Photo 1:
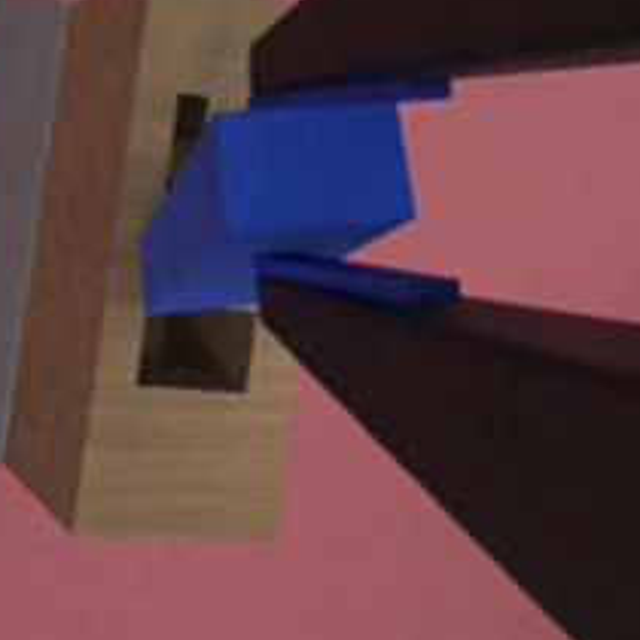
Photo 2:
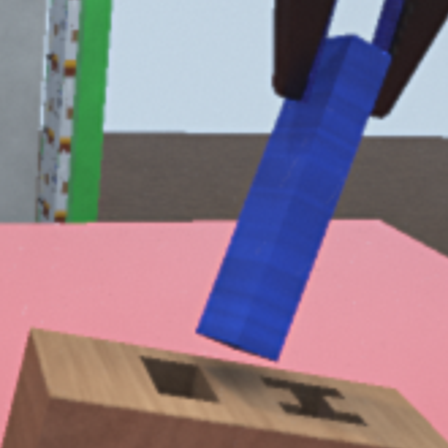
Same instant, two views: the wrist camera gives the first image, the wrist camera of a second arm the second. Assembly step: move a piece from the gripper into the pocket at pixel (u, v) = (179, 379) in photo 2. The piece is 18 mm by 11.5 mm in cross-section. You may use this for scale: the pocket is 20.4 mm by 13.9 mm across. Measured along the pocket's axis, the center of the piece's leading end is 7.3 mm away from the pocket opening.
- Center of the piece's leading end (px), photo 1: (197, 273)
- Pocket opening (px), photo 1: (198, 347)
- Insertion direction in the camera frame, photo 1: [-0.38, 0.03, 0.92]
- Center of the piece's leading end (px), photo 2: (235, 347)
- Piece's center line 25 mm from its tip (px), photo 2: (274, 243)
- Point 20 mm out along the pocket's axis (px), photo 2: (203, 293)
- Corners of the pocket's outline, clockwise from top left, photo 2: (139, 355), (198, 365), (221, 403), (158, 394)
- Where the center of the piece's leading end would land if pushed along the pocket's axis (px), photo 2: (226, 377)
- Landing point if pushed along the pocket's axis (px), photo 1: (178, 268)
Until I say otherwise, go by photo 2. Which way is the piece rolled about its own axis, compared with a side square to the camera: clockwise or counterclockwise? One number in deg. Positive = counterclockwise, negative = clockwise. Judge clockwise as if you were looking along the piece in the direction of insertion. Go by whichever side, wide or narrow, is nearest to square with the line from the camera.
+33
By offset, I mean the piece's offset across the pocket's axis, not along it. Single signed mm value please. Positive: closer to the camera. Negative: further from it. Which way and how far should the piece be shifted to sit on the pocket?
9.4
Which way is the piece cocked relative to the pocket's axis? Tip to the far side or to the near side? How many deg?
20° to the near side
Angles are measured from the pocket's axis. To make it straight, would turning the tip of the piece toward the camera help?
No
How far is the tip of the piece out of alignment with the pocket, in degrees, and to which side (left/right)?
5 degrees, left
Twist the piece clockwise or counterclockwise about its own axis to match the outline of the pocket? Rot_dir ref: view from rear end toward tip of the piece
Clockwise
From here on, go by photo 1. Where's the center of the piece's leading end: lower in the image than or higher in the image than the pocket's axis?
Higher
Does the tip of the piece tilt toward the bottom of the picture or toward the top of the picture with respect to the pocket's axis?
Down
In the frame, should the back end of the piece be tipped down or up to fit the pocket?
down
